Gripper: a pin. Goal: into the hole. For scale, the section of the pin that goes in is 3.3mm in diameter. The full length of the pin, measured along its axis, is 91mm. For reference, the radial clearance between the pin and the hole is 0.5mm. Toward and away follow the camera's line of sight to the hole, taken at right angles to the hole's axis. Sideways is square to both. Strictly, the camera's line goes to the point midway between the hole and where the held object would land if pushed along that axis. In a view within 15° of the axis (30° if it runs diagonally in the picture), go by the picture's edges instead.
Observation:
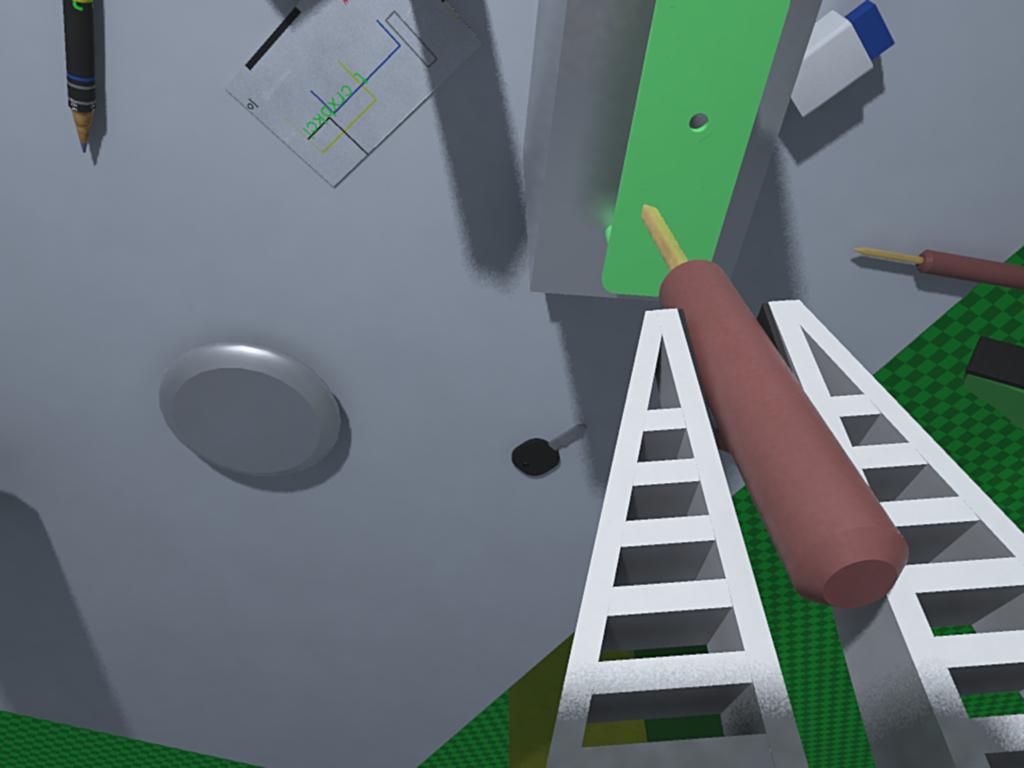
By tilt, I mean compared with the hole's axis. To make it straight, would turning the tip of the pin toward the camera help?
Yes
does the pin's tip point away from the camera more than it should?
yes
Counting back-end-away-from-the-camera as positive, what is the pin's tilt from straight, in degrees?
-2 degrees
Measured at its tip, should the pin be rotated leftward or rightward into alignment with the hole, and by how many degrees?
Rightward, 5°
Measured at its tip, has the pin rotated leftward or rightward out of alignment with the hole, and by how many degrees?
Leftward, 5°
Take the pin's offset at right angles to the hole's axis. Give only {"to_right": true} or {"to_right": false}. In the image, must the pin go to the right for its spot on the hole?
{"to_right": true}
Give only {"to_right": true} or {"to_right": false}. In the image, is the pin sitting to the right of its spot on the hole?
{"to_right": false}
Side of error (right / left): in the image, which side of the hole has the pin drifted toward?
Left
